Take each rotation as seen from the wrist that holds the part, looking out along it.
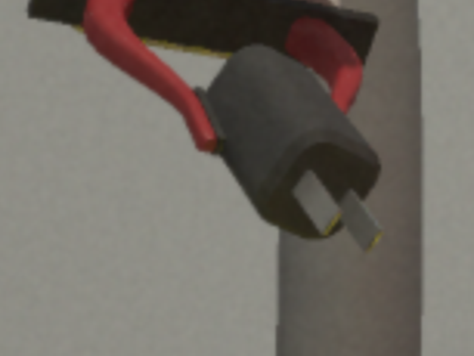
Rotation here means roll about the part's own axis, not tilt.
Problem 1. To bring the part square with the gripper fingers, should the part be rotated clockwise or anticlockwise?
Clockwise
